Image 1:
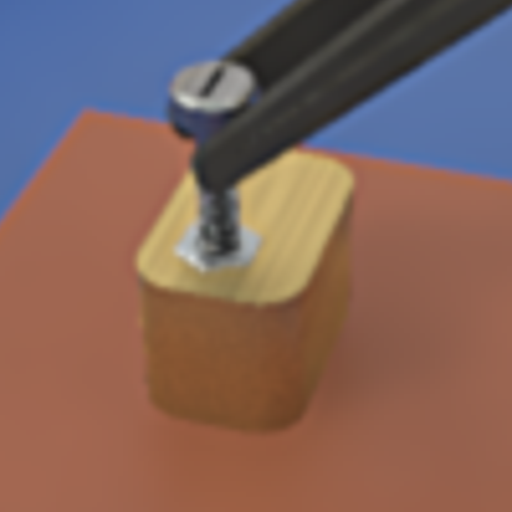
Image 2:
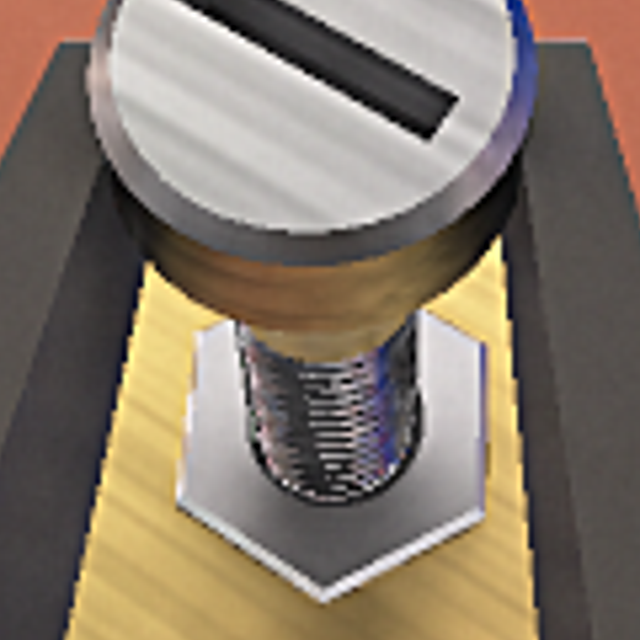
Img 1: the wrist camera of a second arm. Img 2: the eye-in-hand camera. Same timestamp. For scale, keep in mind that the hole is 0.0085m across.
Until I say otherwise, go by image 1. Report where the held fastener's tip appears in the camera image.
(219, 241)
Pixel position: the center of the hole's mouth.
(218, 242)
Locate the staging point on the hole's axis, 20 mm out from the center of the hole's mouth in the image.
(214, 150)
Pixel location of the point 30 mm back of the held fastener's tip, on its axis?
(213, 99)
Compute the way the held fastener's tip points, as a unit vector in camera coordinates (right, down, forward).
[-0.03, 0.73, 0.69]
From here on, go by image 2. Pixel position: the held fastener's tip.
(333, 421)
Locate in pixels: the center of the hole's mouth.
(335, 417)
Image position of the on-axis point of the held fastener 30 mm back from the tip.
(315, 97)
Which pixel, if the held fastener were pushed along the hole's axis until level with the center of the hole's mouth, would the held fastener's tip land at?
(333, 422)
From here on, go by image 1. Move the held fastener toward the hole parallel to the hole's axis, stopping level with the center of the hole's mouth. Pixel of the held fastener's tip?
(220, 242)
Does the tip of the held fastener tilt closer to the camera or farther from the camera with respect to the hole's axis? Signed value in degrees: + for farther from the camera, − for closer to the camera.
0
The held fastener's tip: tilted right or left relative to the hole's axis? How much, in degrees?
0°
